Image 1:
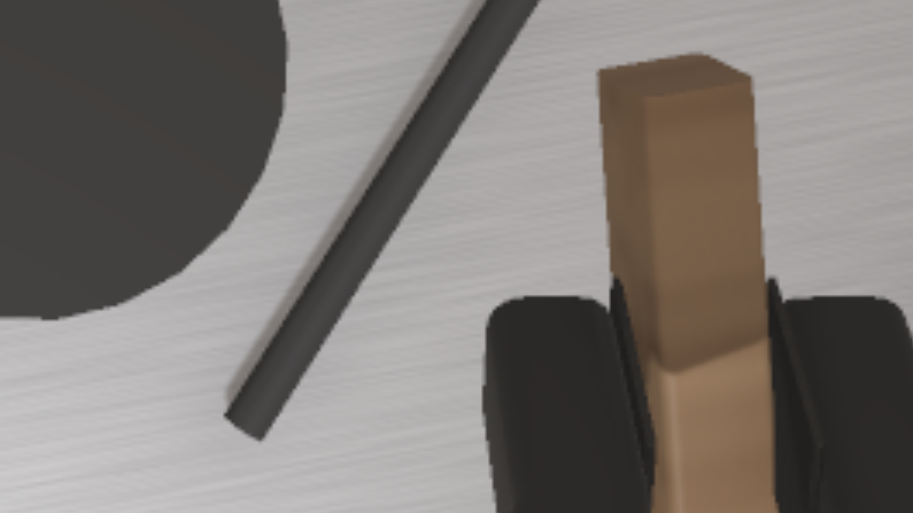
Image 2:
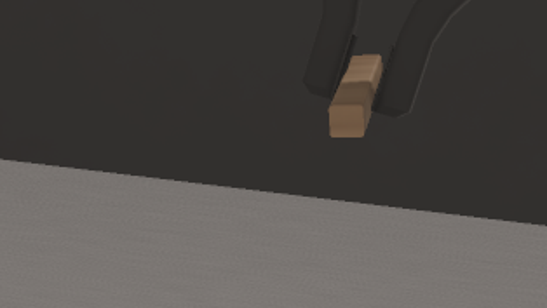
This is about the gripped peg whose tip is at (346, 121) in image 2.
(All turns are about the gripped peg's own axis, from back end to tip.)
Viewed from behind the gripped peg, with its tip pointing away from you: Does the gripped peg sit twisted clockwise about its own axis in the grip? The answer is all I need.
yes
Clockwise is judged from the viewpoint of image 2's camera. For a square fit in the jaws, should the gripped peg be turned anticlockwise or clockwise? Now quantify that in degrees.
clockwise, 17°
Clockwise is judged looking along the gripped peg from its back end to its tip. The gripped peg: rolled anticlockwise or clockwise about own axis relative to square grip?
clockwise
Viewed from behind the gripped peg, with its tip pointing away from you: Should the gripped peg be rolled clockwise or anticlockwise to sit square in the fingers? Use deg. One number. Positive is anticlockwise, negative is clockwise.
17
